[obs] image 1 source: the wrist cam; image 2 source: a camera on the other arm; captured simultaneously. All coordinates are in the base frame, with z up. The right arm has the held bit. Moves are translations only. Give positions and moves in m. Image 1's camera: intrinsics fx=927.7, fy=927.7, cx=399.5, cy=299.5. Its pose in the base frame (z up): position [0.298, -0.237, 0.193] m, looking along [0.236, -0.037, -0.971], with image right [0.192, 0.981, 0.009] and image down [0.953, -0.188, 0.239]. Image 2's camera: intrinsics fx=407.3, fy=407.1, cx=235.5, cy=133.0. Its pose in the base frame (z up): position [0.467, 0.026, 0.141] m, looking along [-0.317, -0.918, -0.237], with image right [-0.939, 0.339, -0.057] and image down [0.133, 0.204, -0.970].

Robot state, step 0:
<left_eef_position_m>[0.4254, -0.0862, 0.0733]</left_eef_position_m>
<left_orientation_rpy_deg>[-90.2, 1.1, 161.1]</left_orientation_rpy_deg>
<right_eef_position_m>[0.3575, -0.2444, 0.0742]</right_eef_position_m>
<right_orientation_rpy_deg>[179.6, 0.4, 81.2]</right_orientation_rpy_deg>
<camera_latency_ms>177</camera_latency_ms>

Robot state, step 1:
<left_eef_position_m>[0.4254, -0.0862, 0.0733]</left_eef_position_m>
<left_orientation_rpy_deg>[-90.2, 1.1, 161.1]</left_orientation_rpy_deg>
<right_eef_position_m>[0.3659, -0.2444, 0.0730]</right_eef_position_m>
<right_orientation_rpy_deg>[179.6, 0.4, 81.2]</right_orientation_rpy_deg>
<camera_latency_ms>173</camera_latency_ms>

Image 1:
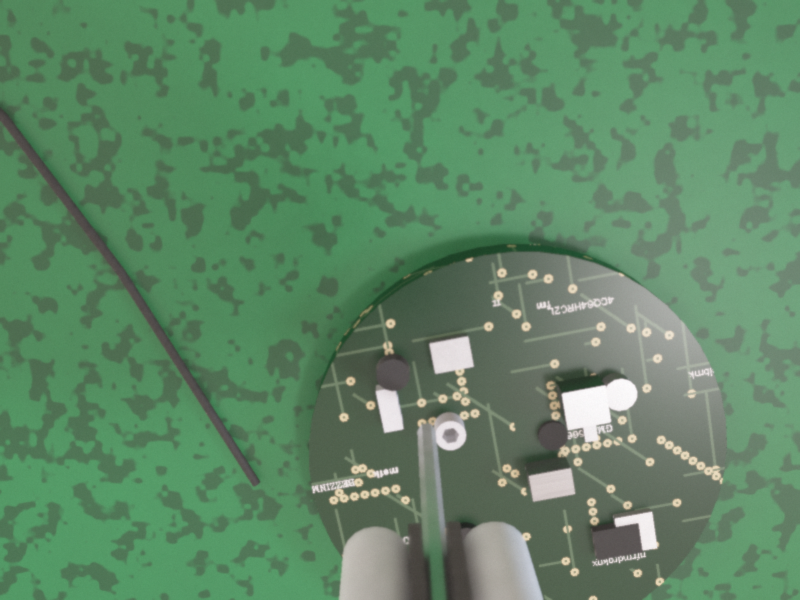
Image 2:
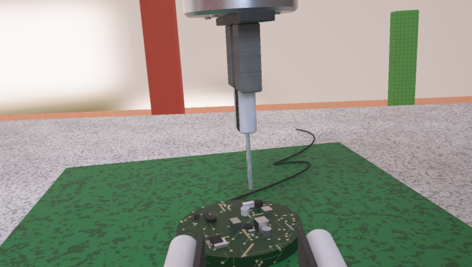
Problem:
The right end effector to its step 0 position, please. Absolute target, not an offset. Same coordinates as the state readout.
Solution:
[0.3575, -0.2444, 0.0742]
